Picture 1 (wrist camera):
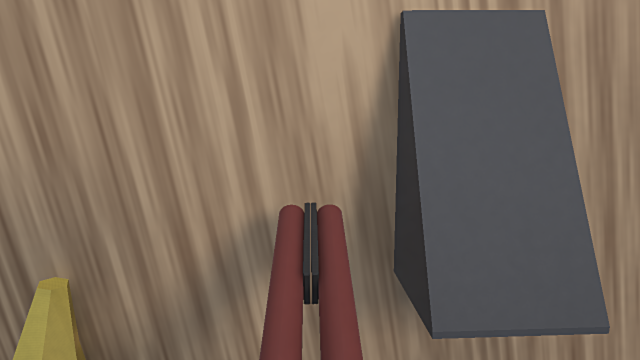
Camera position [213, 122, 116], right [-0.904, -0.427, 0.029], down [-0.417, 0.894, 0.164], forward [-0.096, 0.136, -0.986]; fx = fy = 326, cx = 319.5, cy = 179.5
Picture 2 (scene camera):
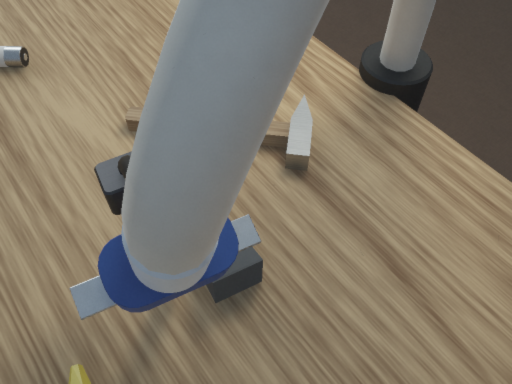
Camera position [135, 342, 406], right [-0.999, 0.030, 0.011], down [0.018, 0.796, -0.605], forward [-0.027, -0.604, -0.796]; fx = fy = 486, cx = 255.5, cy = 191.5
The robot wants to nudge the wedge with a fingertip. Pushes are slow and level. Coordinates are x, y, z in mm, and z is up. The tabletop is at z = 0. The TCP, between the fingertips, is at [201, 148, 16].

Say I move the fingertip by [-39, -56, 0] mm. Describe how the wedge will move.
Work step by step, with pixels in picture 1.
The push goes from [310, 216] to [501, 107].
In picture 1, it goes mostly right.
The center of mass is at [478, 193].
The push's line passes above the center of mass.
Pushing right, above the center of mass, turns it clockwise.
Answer: It slides, and turns clockwise by about 40° (seen from above).

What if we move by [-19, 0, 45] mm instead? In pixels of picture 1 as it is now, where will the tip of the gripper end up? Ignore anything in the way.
[401, 321]

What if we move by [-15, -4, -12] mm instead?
[353, 214]

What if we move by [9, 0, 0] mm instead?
[283, 204]

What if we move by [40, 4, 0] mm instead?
[186, 173]
